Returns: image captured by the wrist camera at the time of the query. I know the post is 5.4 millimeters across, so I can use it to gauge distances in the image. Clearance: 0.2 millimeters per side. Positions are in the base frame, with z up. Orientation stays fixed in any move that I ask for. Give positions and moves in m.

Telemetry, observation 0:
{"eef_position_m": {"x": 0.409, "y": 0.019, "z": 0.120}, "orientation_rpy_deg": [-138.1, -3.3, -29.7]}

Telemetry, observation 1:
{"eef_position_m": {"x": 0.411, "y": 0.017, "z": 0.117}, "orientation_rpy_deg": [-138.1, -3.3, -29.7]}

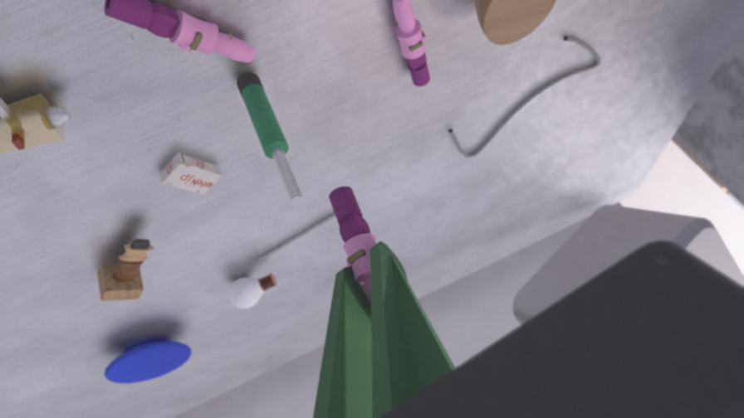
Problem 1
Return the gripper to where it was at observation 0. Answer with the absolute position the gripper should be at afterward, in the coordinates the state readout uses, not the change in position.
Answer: {"x": 0.409, "y": 0.019, "z": 0.120}
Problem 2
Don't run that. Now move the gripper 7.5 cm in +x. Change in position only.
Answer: {"x": 0.075, "y": 0.000, "z": 0.000}
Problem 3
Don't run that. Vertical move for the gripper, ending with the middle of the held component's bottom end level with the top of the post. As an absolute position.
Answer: {"x": 0.411, "y": 0.017, "z": 0.114}
